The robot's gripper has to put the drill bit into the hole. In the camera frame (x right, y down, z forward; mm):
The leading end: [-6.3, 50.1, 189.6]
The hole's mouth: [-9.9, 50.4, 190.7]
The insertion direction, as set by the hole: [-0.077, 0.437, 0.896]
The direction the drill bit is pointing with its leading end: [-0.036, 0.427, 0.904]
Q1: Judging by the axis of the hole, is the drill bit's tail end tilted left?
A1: Yes
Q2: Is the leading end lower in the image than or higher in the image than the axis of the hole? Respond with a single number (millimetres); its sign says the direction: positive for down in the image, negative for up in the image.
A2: 0
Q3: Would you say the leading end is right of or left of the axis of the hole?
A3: Right
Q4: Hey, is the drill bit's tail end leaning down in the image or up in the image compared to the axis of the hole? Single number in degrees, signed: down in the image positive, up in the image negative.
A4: 1
